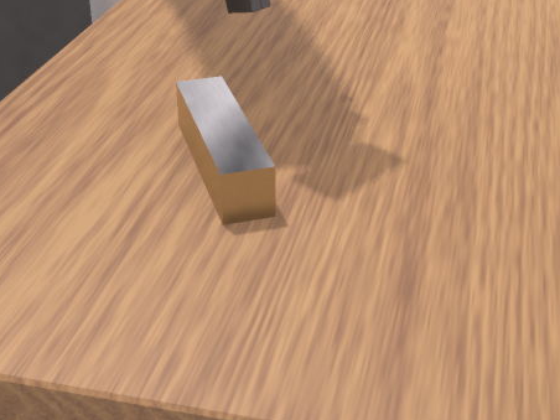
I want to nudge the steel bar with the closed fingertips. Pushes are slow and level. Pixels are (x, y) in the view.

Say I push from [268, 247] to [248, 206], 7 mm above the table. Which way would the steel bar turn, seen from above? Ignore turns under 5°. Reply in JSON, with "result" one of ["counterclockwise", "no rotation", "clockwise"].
{"result": "no rotation"}

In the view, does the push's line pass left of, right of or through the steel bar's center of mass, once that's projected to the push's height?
Through it

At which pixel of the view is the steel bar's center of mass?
[222, 144]

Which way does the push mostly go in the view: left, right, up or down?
up
